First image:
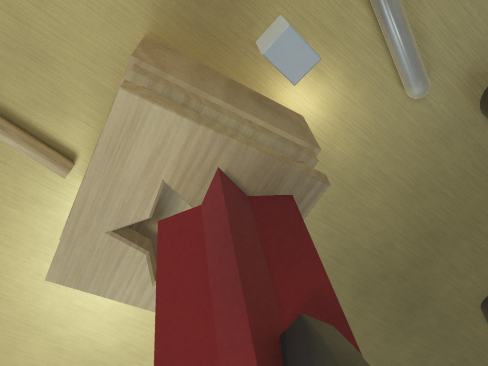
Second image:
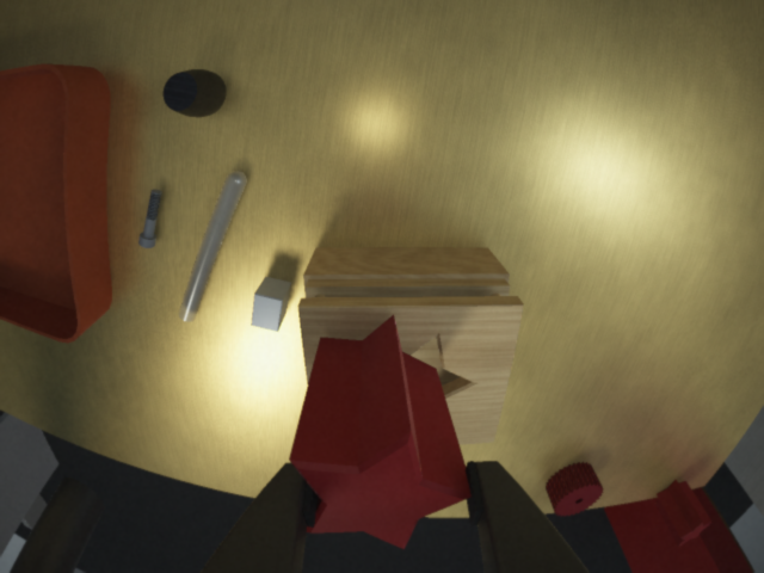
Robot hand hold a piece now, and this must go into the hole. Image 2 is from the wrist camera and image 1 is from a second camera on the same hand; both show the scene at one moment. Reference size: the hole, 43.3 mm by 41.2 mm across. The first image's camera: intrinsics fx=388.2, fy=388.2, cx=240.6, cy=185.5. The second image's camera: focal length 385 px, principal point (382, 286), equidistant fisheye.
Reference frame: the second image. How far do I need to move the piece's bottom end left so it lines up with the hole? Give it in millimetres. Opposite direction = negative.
-15
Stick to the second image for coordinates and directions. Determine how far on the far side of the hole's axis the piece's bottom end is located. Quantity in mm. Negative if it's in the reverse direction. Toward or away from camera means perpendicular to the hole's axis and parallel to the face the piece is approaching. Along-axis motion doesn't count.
-11
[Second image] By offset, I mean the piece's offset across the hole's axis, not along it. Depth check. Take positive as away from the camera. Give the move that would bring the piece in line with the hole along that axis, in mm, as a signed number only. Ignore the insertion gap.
+11
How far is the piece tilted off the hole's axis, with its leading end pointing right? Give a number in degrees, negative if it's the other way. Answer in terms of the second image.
-1
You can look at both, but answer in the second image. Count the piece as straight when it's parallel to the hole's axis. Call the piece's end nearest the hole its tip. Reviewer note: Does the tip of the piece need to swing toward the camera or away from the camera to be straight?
The tip needs to swing 6° toward the camera.
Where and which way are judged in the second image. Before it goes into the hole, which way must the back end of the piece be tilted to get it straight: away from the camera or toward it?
The back end must be tilted 6° away from the camera.
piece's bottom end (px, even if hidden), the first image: (228, 221)
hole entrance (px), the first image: (180, 239)
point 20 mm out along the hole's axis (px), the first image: (175, 283)
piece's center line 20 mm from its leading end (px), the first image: (237, 267)
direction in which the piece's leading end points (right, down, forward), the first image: [-0.15, -0.58, 0.80]
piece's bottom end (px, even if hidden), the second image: (373, 368)
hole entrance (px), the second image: (414, 385)
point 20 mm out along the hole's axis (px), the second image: (419, 422)
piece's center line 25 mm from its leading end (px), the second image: (374, 409)
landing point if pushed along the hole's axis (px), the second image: (373, 364)
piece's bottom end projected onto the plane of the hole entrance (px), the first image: (228, 217)
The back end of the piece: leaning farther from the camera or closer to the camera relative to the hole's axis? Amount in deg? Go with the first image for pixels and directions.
3° farther
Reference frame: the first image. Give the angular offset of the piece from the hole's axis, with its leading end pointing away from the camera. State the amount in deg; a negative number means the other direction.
-3
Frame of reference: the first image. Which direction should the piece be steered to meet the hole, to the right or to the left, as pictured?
It should be steered to the left.
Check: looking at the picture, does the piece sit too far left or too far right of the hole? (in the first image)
Too far right
